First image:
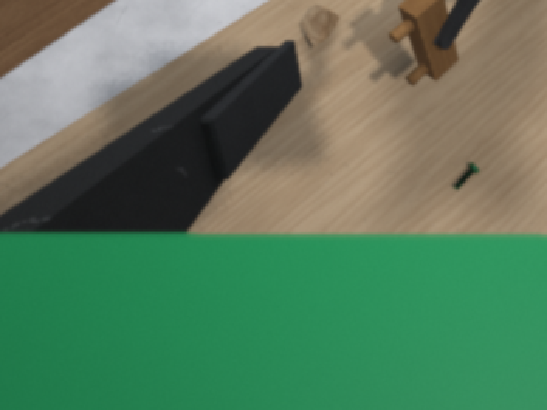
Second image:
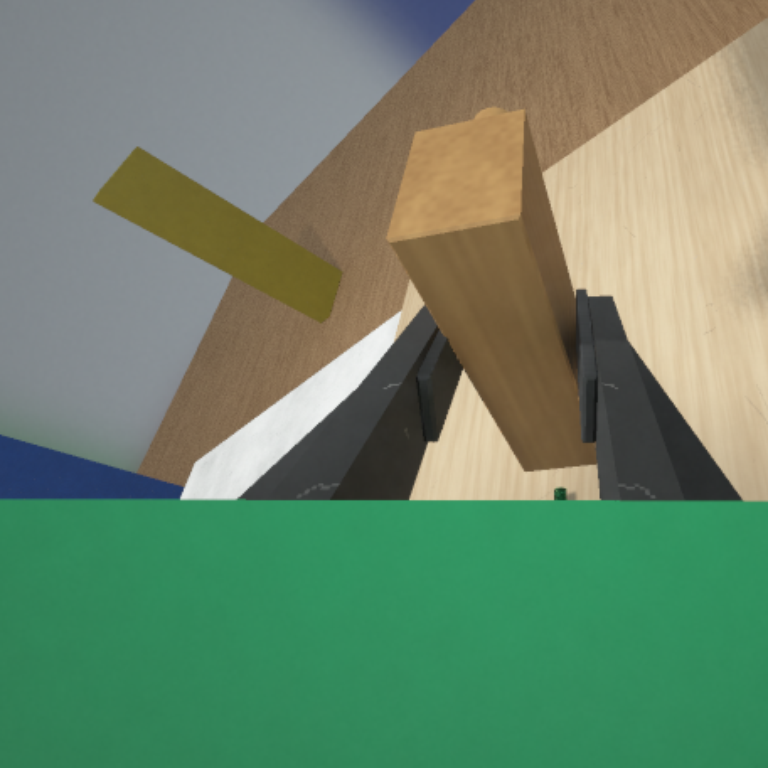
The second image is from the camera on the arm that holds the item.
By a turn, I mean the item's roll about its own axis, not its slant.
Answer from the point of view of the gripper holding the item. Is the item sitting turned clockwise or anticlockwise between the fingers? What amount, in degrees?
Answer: 11° anticlockwise
